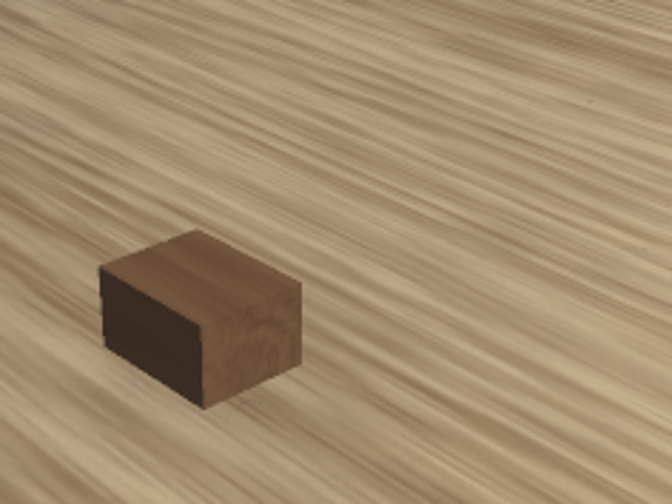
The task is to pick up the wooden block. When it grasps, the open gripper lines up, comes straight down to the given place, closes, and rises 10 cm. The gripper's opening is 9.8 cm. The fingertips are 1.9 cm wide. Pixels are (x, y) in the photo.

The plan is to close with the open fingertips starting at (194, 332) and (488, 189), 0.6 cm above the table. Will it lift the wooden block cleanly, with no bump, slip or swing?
No.
